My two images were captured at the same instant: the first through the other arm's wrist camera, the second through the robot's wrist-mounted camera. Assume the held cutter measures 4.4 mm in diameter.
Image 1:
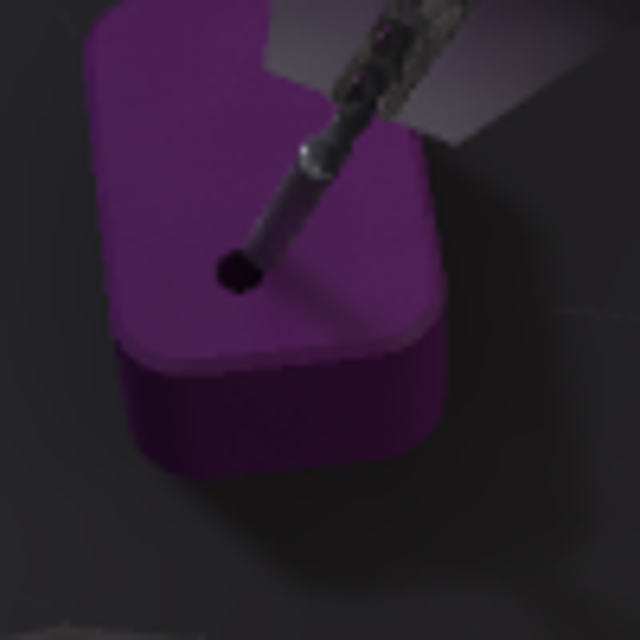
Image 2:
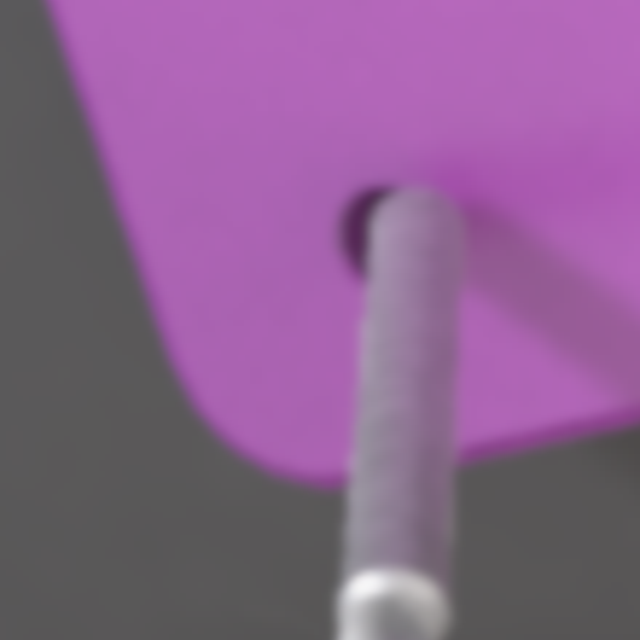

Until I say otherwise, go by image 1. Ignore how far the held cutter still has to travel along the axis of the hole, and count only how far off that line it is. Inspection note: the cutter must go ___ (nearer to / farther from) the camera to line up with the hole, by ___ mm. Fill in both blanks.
Nearer to, 1.1 mm

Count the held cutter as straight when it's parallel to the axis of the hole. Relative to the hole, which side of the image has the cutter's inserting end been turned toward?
Left

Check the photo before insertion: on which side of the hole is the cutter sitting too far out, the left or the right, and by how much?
The right, 2.7 mm

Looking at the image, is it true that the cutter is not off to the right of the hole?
No

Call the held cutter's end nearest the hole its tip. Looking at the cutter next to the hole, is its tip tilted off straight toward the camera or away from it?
Its tip is tilted off away from the camera.

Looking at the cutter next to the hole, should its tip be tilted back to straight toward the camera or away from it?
Its tip should be tilted back toward the camera.
